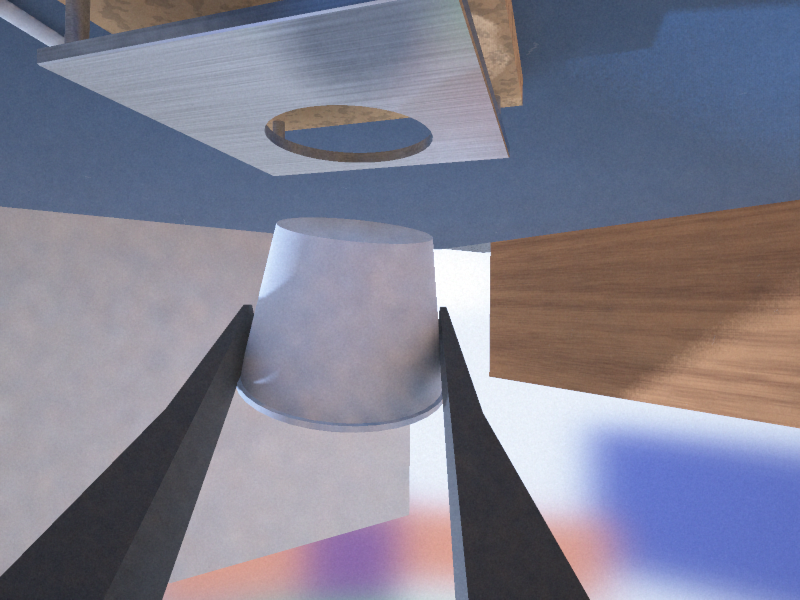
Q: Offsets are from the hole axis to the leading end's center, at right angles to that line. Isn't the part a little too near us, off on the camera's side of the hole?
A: Yes
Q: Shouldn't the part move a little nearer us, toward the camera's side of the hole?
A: No
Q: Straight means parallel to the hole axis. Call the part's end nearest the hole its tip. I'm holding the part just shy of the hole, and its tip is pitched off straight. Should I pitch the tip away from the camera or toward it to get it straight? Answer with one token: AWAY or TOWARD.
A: AWAY
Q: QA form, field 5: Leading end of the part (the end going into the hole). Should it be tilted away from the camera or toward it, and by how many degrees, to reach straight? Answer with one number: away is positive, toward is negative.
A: 16.8°
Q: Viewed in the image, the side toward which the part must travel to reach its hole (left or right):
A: Left
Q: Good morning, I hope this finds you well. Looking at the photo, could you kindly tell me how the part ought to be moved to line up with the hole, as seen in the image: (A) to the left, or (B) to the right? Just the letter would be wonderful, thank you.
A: A
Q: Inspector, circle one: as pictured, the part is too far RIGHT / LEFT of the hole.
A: Right
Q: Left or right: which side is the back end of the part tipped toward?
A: Left
